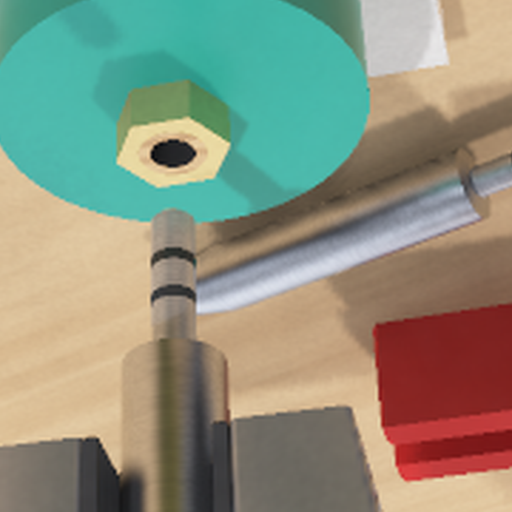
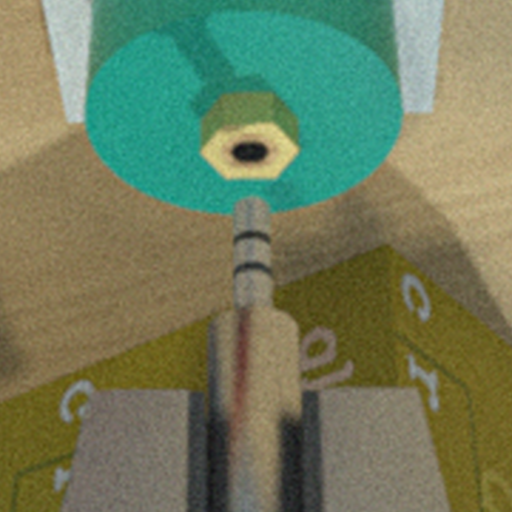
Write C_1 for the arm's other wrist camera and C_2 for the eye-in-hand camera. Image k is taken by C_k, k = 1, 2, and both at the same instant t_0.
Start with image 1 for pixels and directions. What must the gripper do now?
It's lined up and straight, so push it straight in.
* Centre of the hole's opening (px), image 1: [173, 153]
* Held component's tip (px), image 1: [172, 217]
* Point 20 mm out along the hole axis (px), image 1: [175, 361]
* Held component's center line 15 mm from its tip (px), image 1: [174, 377]
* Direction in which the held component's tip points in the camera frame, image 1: [0.00, -0.80, 0.60]
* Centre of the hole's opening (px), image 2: [249, 151]
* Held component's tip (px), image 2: [251, 204]
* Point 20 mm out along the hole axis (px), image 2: [251, 326]
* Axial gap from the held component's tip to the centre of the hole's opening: 6.4 mm
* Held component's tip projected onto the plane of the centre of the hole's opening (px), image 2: [250, 151]
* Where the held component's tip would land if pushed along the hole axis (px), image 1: [171, 153]
